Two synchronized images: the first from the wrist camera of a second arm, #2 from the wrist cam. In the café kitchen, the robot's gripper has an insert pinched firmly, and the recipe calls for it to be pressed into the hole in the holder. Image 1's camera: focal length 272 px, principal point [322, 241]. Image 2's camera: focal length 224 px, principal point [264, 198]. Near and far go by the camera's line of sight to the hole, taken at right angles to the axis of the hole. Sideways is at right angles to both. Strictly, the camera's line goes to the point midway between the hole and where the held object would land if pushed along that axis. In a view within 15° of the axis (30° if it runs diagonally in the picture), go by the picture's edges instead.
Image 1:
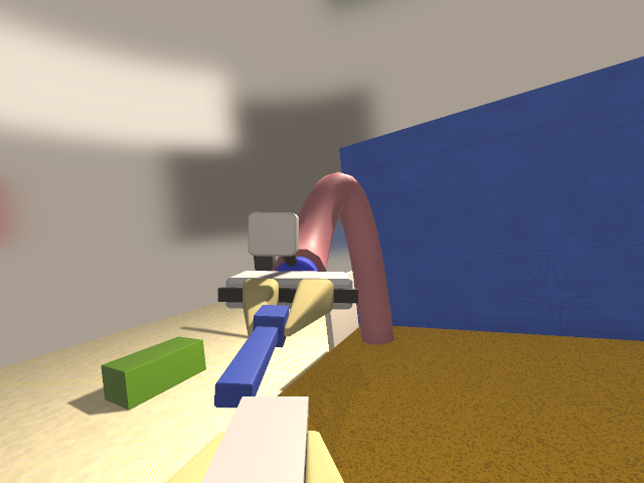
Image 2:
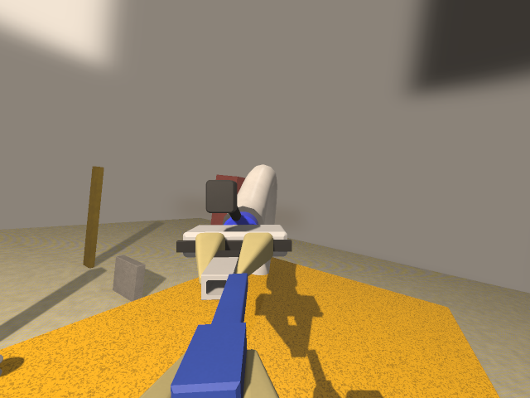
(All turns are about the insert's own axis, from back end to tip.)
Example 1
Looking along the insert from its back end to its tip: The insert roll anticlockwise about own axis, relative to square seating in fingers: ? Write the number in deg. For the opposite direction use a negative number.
2
